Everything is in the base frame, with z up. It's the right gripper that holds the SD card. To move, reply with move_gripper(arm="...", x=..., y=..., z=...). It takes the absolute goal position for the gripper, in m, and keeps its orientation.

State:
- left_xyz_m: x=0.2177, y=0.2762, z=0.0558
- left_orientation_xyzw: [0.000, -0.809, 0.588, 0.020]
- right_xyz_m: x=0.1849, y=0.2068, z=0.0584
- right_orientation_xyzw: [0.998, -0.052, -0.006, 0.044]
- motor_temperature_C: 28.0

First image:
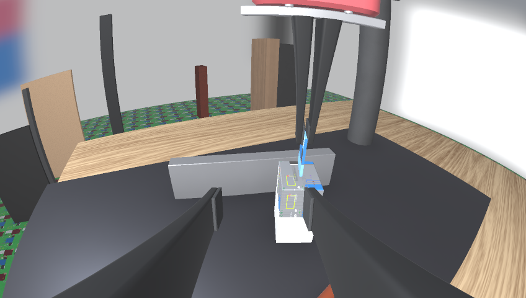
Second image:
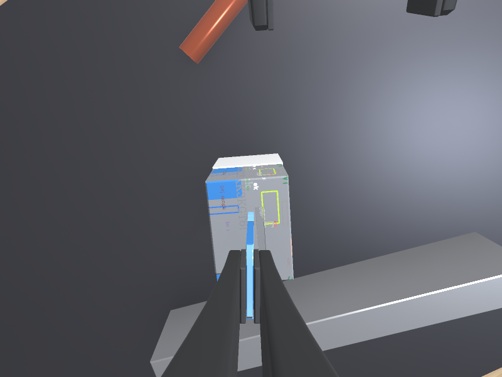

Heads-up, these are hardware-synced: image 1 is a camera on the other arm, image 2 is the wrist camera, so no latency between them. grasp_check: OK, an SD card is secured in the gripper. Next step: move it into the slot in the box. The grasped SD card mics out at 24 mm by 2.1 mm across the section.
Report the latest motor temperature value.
28.0 C
